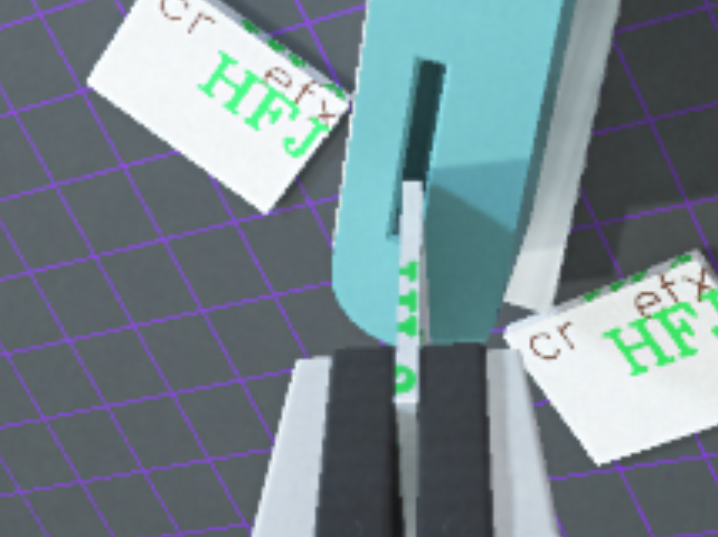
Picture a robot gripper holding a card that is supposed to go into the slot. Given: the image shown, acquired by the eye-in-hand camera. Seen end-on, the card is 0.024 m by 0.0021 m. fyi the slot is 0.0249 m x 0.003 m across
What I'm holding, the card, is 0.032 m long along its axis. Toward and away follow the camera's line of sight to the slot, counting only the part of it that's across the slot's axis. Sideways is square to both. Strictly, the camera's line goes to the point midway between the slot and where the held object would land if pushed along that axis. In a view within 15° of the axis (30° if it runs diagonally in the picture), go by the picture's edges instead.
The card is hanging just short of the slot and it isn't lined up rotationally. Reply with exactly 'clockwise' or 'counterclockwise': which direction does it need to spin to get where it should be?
clockwise
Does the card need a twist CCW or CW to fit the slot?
It needs a 10.8° twist CW.
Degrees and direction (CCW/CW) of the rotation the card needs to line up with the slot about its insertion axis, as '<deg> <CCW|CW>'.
10.8 CW
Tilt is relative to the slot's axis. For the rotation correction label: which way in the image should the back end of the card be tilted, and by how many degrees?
Left, 15.6°
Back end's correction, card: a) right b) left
b
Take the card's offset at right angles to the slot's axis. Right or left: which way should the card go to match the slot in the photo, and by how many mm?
Left, 5.3 mm
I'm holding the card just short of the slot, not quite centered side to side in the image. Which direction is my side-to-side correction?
Leftward.
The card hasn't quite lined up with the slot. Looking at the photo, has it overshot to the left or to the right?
It has overshot to the right.
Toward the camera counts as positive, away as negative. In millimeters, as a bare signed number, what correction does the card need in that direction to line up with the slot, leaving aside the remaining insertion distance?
13.5
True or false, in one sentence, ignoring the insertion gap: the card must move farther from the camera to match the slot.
False, it must not move farther from the camera.
